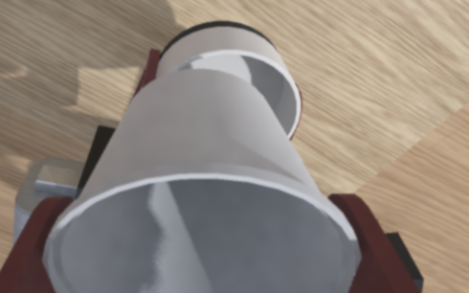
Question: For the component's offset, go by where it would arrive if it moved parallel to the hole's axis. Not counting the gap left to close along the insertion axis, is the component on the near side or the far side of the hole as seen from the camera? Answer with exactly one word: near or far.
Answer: near
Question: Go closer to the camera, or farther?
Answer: Farther.
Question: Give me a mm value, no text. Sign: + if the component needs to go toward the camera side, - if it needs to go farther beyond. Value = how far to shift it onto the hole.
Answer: -5.4
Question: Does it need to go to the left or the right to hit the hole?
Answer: right
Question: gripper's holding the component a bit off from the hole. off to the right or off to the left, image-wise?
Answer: to the left
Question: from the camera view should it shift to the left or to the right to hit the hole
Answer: to the right
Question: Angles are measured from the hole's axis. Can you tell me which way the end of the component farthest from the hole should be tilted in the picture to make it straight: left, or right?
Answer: Right
